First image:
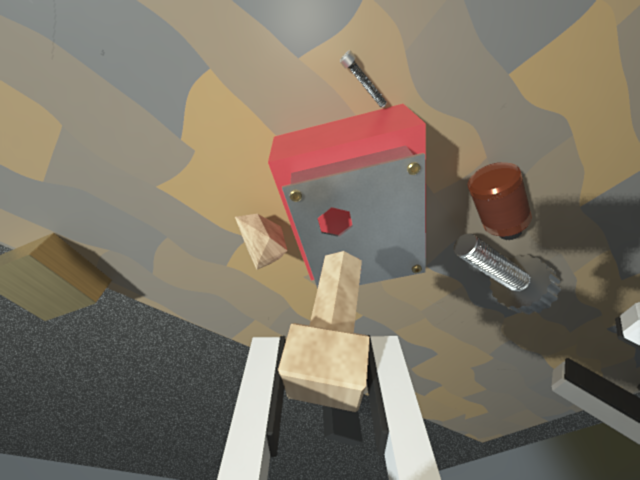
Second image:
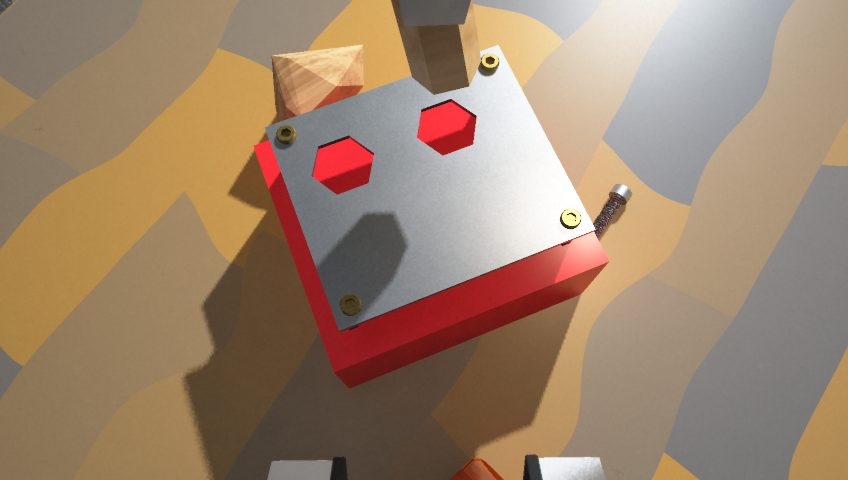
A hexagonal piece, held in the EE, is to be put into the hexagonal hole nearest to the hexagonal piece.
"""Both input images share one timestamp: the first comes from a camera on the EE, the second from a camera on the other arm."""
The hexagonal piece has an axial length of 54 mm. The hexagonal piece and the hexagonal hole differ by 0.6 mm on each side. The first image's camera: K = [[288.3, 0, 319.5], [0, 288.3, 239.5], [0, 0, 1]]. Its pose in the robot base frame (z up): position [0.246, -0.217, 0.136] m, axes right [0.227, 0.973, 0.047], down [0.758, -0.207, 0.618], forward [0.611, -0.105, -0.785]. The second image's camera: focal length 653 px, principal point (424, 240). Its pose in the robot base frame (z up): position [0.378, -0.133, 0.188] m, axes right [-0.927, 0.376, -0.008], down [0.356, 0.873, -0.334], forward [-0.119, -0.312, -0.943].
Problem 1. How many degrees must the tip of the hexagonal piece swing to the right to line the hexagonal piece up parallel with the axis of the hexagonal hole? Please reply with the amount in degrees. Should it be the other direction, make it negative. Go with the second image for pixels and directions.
-11

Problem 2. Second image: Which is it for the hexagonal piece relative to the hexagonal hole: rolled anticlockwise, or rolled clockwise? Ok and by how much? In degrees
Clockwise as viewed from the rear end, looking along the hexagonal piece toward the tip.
Clockwise, 13°

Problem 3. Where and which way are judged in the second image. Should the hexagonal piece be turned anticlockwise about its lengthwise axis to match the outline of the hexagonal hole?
Yes

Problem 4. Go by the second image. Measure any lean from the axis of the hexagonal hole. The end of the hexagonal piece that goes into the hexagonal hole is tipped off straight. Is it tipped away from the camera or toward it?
toward

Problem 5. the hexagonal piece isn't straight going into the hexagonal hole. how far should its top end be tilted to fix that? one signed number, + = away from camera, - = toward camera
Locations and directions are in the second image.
-11°

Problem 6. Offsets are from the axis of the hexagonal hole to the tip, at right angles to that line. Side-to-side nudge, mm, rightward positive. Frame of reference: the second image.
1 mm

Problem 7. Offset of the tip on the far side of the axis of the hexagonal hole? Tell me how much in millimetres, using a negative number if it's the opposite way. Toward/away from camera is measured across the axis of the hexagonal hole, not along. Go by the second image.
-1

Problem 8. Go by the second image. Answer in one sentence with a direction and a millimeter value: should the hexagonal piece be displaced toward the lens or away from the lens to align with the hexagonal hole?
It should be displaced 1 mm away from the lens.
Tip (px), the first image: (342, 264)
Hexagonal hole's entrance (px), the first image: (335, 222)
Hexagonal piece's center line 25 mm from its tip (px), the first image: (334, 314)
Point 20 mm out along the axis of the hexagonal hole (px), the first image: (339, 246)
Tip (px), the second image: (446, 69)
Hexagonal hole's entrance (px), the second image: (446, 126)
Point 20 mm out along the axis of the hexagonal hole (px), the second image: (448, 91)
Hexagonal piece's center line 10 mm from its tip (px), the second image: (440, 39)
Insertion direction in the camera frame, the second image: [0.01, 0.33, 0.94]
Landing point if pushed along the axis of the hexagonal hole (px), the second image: (444, 129)
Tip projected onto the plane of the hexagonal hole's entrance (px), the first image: (336, 224)

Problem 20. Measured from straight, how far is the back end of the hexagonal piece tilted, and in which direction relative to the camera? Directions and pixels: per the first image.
6°, away from the camera

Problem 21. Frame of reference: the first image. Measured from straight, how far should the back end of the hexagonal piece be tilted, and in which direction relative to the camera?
6°, toward the camera
